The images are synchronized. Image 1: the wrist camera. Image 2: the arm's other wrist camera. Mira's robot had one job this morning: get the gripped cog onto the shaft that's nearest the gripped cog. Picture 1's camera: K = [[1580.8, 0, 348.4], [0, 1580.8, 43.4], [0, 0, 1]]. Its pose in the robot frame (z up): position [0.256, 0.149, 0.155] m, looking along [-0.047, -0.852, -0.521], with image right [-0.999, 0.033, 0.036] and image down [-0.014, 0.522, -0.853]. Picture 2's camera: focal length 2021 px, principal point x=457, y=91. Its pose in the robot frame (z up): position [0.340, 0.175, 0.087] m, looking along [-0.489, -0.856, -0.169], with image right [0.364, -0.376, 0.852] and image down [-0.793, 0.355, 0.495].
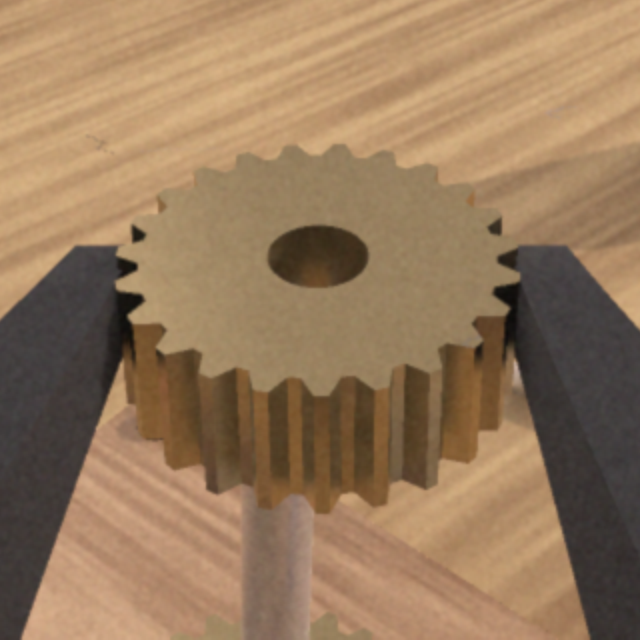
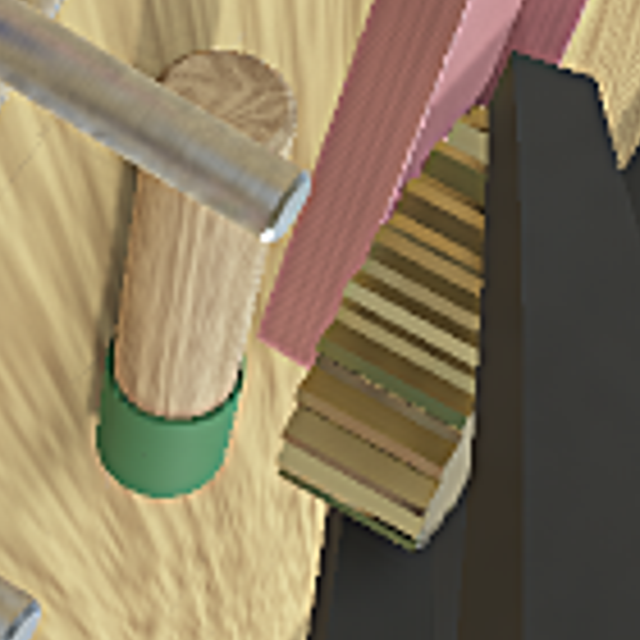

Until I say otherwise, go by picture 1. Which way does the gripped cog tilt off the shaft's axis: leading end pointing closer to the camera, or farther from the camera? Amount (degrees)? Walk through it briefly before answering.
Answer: If it were straight, the gripped cog would be seen about 47° from end-on
It's seen about 48° from end-on
Its rear end leans 48 - 47 = 1° farther from the camera, so its leading end points closer to the camera
So: 1 degree closer

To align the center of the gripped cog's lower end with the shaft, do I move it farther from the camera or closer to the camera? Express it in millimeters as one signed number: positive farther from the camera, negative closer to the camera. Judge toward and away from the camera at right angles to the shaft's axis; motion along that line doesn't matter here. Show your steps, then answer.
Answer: Picture 1: leading end at x=319, y=367, shaft at x=278, y=460
Picture 2: leading end at x=384, y=290, shaft at x=291, y=210
Let g be the gap along the axis, d the offset away from picture 1's camera, and s the offset to the right in picture 1
s ≈ 3.2 mm
In picture 1 it looks 7.4 mm out along the axis: 0.69 g + 0.72 d - 0.01 s = 7.4
In picture 2 it looks 9.1 mm out along the axis: 0.98 g + 0.17 d + 0.12 s = 9.1
Solving: g = 8.5 mm, d = 2.2 mm
So: -2.2

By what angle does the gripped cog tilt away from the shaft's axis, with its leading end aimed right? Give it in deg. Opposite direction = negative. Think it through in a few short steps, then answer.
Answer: Leading end at x=319, y=367
10 mm back along its center line: x=318, y=270
If it were straight, that would be at x=322, y=272
The difference has a component of 4.6 px left
At about 12.7 px/mm, that's 4.6 / 12.7 = 0.4 mm
Its rear end leans asin(0.4 / 10) = 2° that way, so its leading end points right
So: +2
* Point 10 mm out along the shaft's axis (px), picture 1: x=280, y=371
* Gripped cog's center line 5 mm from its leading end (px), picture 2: x=442, y=321
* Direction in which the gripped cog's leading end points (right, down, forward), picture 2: [-0.87, -0.46, 0.17]
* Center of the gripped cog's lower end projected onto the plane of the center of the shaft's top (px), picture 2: x=289, y=232
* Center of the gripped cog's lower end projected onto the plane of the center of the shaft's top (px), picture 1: x=316, y=442
